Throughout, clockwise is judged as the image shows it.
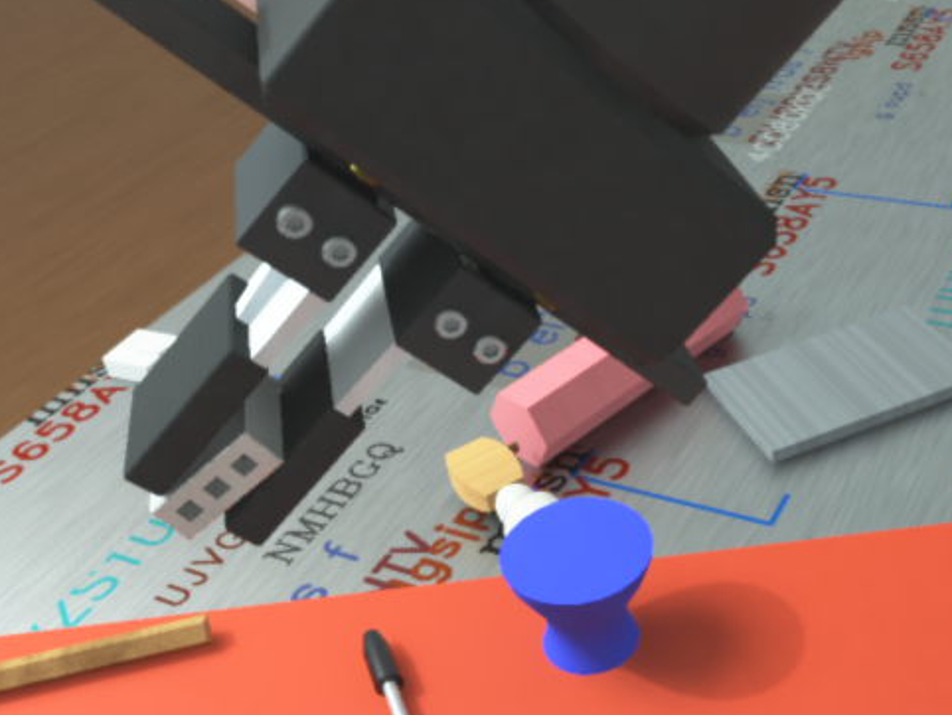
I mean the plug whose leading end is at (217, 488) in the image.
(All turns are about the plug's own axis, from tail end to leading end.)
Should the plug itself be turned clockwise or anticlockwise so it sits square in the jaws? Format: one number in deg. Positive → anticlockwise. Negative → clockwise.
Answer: +9

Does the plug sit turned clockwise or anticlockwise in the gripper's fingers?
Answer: clockwise
